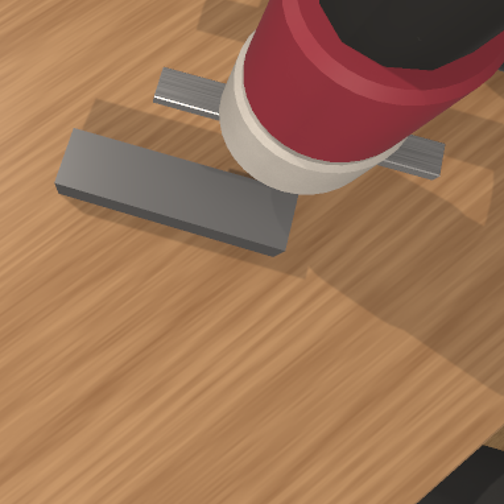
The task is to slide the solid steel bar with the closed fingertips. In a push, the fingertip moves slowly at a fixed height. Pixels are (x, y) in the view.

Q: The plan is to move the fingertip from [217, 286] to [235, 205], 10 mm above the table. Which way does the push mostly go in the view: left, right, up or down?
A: up

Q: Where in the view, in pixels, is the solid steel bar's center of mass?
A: [174, 192]

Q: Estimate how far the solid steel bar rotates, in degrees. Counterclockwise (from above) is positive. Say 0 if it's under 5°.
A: 20
